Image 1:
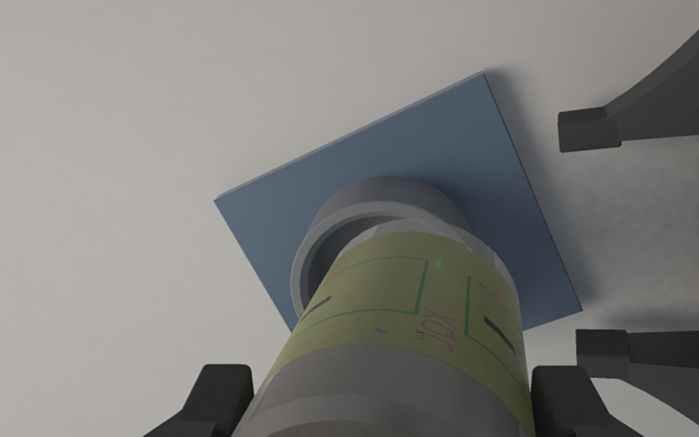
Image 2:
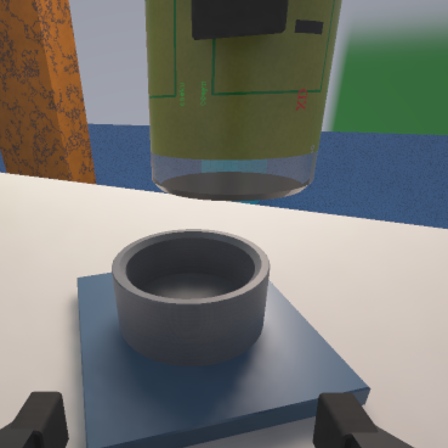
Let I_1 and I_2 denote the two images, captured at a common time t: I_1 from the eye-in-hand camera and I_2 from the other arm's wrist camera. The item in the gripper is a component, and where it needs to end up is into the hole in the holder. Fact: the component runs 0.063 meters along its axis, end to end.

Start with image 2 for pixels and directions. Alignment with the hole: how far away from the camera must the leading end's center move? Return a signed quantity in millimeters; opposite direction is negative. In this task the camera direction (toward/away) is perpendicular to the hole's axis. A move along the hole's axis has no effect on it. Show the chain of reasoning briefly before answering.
Image 2: leading end at (229, 184), hole at (189, 259)
Image 1: leading end at (419, 305), hole at (384, 292)
Let g be the gap along the axis, d the offset away from image 2's camera, and s the offset to the right in image 2
s ≈ 12.3 mm
In image 2 it looks 21.0 mm out along the axis: 0.88 g + 0.47 d - 0.02 s = 21.0
In image 1 it looks 8.2 mm across the axis (right is positive): -0.97 d - 0.24 s = 8.2
Solving: g = 30.3 mm, d = -11.5 mm
=> 11.5
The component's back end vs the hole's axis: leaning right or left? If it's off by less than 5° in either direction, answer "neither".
neither
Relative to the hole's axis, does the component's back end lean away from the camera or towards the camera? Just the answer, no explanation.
Away
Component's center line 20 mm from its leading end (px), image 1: (408, 355)
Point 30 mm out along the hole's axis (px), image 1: (376, 352)
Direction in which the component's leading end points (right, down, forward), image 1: [0.22, -0.34, 0.92]
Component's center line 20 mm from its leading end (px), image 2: (233, 104)
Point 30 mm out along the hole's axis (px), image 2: (187, 174)
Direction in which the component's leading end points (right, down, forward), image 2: [0.03, 0.89, 0.46]
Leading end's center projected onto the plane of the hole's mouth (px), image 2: (225, 276)
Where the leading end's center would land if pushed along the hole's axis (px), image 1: (420, 250)
